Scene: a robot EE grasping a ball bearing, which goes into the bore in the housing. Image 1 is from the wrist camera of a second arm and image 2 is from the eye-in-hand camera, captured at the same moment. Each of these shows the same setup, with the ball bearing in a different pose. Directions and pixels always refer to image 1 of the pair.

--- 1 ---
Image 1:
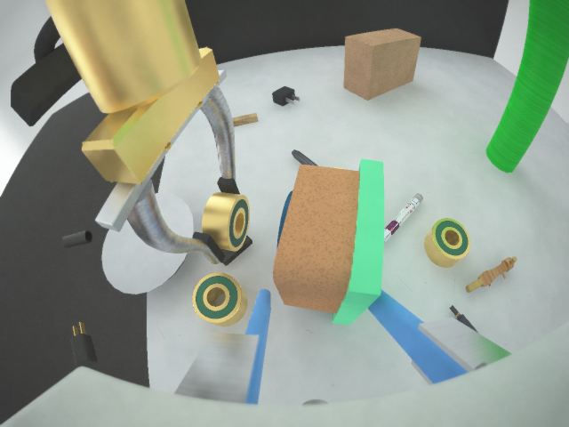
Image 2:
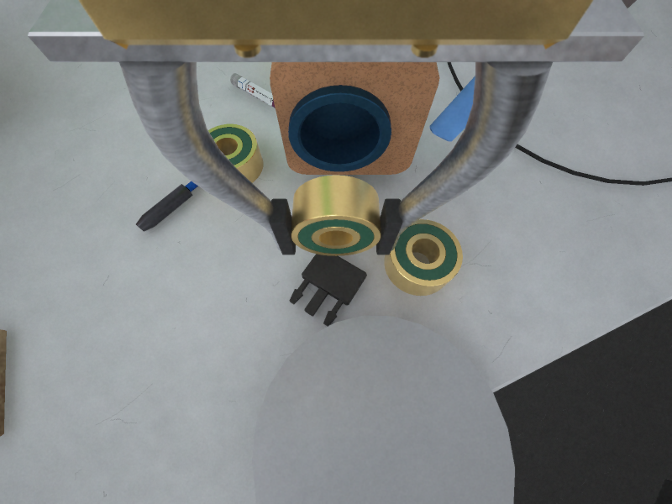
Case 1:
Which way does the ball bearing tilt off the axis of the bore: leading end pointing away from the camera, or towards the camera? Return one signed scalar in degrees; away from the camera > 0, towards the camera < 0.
0.0
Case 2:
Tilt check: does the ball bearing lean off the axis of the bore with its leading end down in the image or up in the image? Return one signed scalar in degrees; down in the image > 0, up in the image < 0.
0.0
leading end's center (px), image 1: (239, 223)
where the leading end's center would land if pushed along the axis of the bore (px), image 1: (288, 231)

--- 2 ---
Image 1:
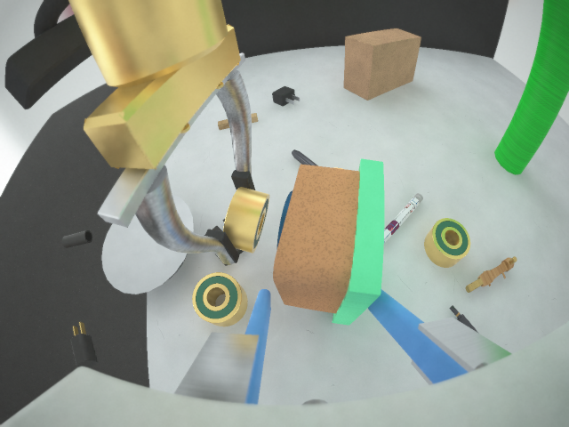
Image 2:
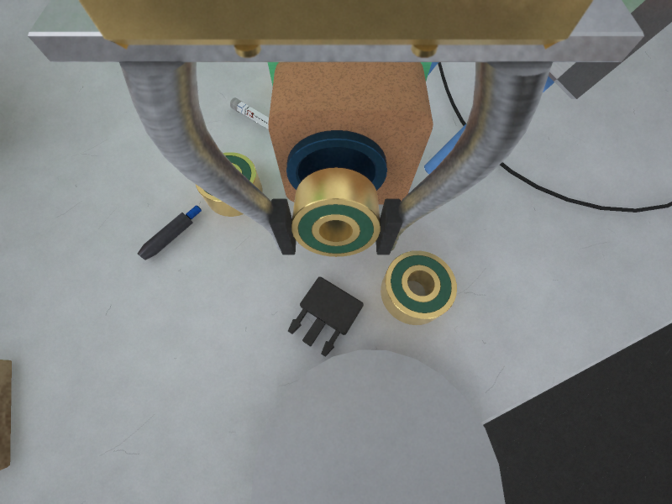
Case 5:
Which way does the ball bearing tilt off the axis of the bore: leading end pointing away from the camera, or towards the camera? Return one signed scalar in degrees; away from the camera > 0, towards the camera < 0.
10.6
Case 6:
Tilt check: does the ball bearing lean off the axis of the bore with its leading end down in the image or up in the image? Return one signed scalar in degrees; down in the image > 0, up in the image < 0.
6.6
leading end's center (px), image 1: (261, 223)
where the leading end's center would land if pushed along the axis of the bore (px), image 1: (287, 227)

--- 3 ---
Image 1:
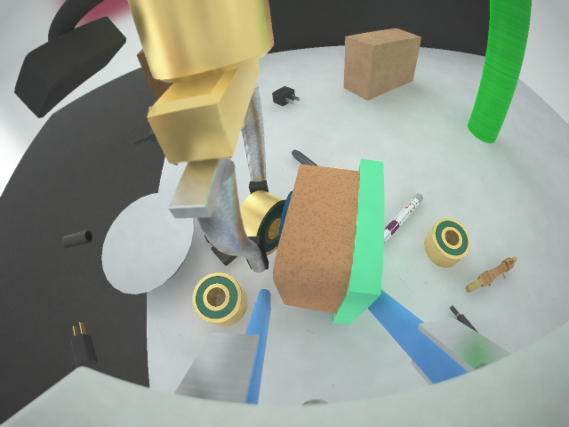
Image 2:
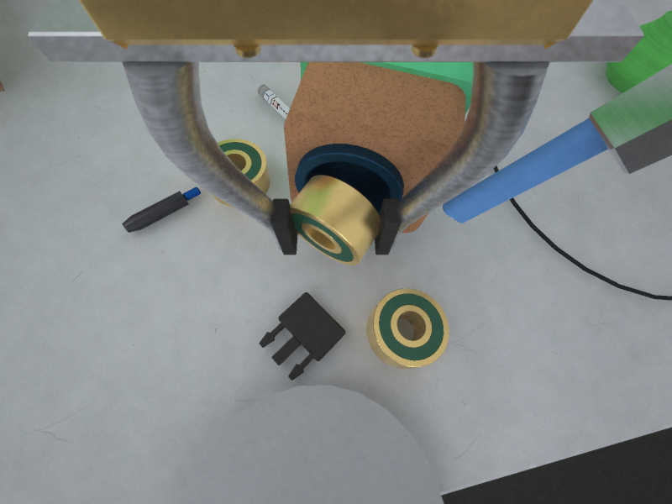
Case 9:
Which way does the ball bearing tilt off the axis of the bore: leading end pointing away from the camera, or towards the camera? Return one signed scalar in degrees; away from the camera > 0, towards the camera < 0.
-15.2
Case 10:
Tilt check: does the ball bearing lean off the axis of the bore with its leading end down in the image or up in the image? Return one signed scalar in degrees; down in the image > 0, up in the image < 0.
15.4
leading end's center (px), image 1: (275, 228)
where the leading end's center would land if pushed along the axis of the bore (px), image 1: (287, 230)

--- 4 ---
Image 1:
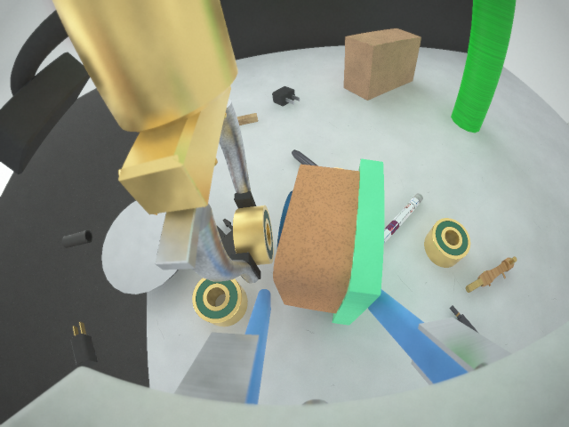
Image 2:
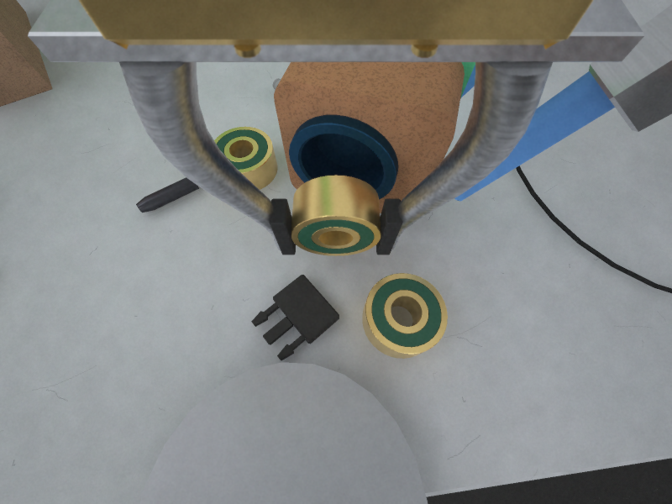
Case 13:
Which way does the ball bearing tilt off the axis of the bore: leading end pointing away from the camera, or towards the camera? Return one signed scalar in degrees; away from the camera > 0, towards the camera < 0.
5.9
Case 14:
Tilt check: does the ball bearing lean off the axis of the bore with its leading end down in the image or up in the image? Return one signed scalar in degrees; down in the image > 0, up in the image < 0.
-15.3
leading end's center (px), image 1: (268, 234)
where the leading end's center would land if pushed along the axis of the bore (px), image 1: (287, 237)

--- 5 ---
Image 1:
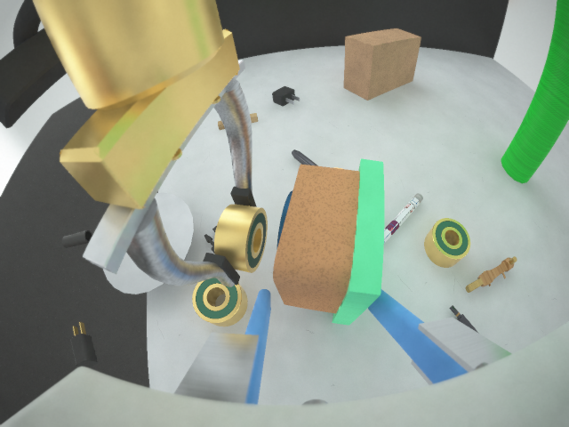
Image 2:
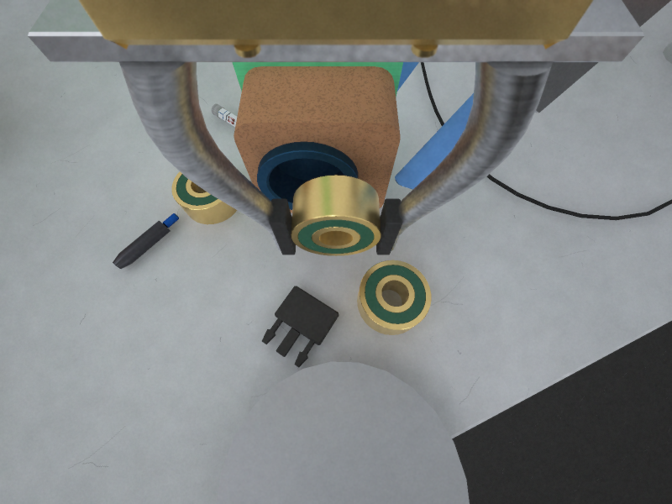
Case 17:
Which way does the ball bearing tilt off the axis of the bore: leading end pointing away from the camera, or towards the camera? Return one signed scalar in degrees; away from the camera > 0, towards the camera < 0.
0.0
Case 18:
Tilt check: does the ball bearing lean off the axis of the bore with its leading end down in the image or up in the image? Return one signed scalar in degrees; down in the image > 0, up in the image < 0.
0.0
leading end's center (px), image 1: (257, 240)
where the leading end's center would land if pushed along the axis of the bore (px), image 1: (280, 244)
